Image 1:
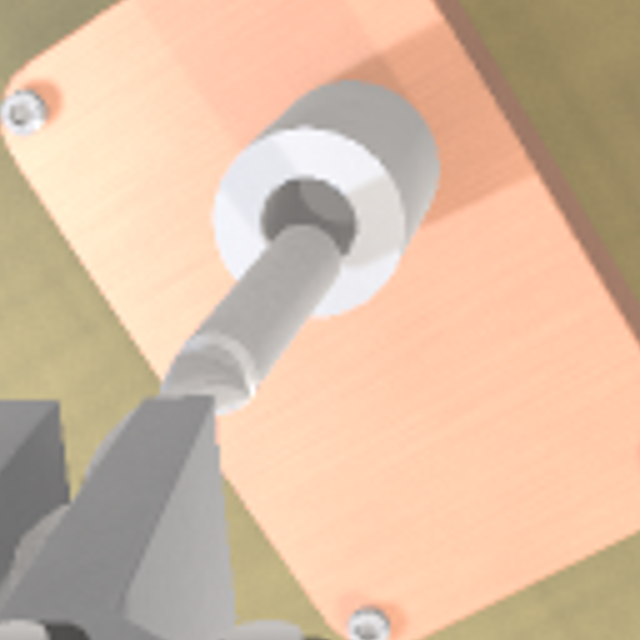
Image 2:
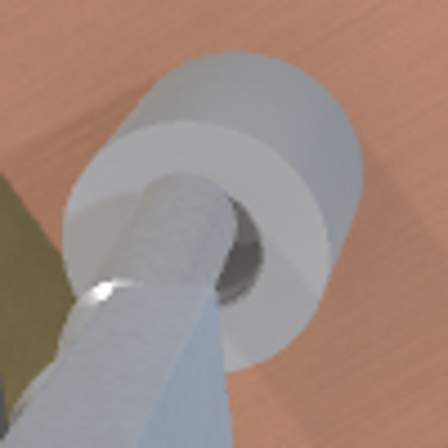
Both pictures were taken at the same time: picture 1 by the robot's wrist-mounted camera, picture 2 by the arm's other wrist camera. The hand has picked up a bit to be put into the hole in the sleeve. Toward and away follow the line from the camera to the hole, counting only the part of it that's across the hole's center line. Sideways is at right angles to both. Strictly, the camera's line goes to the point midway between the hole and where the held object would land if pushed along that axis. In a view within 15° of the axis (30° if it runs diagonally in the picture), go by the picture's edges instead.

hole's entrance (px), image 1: (308, 224)
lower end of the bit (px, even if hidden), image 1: (306, 258)
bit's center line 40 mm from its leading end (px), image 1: (201, 391)
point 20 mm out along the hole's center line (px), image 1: (269, 275)
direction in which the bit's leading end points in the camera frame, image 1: [0.08, -0.46, 0.89]
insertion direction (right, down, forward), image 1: [0.03, -0.43, 0.90]
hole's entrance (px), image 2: (196, 250)
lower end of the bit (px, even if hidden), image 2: (186, 220)
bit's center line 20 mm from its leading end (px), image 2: (155, 281)
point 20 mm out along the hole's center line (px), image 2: (154, 321)
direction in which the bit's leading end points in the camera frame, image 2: [-0.13, -0.34, 0.93]
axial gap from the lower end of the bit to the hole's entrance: 2.4 mm
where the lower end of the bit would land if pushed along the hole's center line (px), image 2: (190, 212)
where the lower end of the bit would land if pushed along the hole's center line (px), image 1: (311, 252)
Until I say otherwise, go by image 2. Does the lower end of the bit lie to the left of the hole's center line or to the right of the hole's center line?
left
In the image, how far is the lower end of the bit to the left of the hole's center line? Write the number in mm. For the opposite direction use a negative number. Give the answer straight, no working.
2.0
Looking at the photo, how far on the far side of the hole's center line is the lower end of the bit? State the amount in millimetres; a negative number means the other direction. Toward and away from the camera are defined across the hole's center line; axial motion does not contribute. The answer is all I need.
-2.7
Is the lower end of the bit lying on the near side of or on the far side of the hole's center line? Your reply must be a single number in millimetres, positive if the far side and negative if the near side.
-2.7
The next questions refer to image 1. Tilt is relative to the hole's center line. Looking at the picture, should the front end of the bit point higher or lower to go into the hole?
lower
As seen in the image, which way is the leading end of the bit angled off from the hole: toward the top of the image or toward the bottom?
top
